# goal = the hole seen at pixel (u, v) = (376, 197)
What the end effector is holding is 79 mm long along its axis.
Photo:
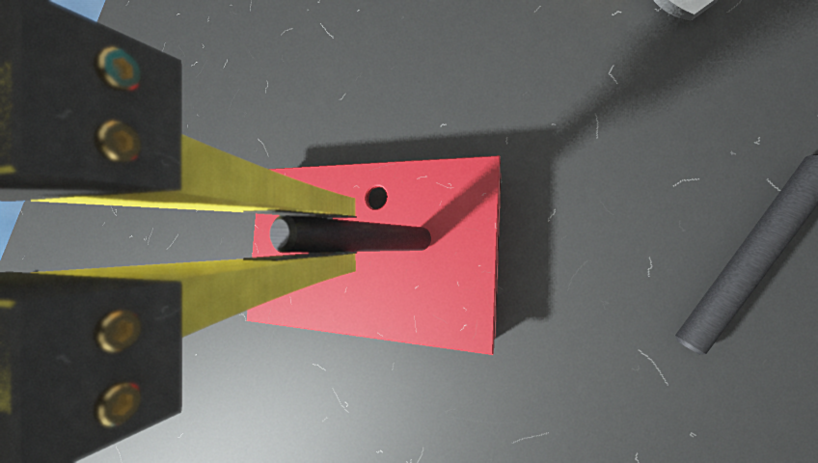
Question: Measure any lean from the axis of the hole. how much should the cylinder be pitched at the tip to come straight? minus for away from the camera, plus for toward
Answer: -7°
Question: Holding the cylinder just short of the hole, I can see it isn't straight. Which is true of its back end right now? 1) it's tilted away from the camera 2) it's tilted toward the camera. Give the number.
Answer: 1
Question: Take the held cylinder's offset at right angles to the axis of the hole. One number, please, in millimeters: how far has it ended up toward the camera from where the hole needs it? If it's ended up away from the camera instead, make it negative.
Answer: +28.9 mm
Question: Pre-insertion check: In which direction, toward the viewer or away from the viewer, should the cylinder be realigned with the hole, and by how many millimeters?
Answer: Away from the viewer, 28.9 mm
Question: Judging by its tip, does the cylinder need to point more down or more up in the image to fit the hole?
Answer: down
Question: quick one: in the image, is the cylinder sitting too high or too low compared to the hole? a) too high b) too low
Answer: b
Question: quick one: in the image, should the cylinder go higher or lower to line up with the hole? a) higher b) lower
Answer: a
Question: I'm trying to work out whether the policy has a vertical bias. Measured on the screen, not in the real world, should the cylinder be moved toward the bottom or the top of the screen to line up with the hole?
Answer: Top
